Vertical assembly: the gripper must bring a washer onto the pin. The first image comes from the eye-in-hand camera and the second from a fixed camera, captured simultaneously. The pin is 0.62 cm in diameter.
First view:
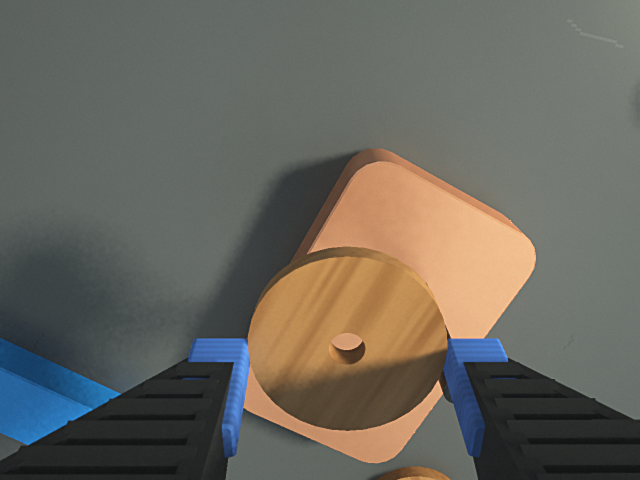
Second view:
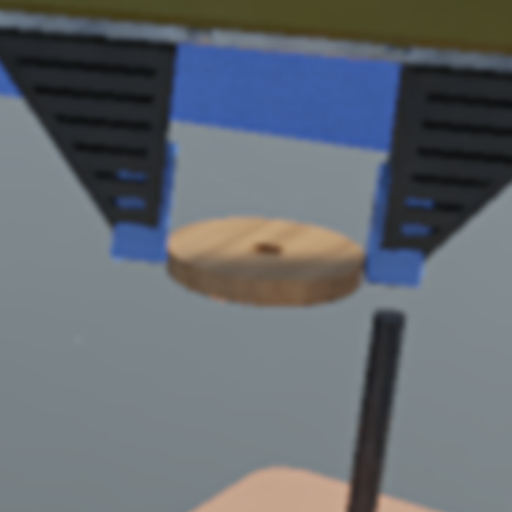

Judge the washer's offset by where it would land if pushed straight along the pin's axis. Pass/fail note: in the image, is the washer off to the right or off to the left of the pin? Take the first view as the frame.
Off to the left
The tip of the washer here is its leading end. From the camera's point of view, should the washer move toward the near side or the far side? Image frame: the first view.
Toward the far side.
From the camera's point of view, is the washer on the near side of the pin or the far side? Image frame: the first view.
The near side.
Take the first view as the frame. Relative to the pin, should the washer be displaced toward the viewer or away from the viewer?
Away from the viewer
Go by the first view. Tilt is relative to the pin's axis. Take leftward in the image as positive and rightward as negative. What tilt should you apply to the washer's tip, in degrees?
2°
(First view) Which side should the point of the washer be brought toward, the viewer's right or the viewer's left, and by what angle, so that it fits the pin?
The viewer's left, 2°
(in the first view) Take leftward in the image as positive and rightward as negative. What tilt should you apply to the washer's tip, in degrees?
2°
